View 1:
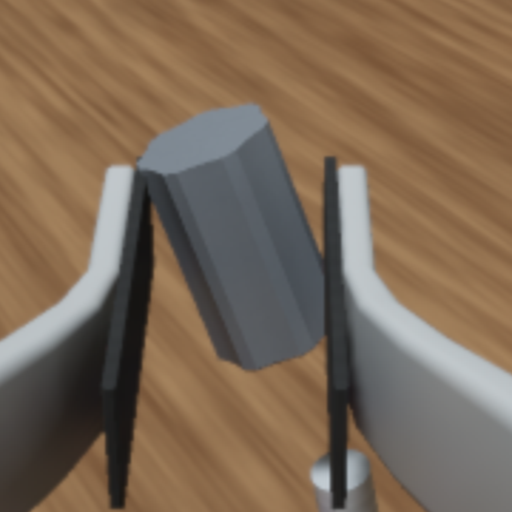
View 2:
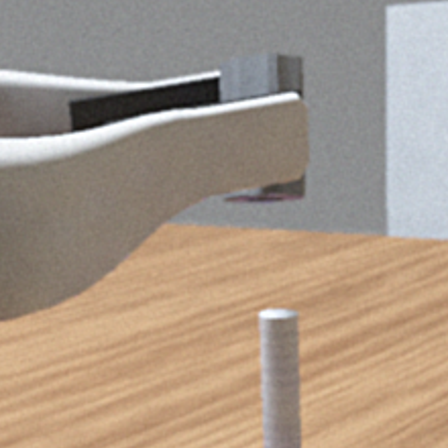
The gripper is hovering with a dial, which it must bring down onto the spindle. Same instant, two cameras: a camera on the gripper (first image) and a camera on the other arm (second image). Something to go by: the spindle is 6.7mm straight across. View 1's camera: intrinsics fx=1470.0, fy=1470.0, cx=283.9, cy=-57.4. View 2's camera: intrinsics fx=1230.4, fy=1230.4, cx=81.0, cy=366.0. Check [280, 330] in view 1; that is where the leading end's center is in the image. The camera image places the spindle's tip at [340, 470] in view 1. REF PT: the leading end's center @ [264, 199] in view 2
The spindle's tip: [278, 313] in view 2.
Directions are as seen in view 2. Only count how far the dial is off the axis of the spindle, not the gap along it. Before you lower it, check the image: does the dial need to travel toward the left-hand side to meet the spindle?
No

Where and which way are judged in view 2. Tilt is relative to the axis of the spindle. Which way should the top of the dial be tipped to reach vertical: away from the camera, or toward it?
toward

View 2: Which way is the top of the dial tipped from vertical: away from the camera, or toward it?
away

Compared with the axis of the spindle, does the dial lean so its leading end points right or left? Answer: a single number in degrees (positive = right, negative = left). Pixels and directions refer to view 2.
0

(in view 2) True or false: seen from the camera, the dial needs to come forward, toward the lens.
True

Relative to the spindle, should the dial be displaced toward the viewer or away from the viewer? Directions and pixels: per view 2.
Toward the viewer
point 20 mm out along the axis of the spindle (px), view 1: [311, 320]
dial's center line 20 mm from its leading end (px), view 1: [213, 166]
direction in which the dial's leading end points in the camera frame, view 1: [0.34, 0.91, 0.25]
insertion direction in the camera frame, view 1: [0.17, 0.92, 0.36]
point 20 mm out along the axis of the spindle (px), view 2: [275, 198]
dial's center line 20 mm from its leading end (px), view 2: [262, 82]
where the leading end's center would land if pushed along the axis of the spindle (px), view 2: [268, 310]
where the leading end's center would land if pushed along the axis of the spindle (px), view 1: [309, 476]

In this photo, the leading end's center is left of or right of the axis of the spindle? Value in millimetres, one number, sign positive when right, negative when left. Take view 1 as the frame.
-3.5

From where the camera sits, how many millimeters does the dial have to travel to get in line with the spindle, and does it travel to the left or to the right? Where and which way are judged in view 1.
3.5 mm, to the right
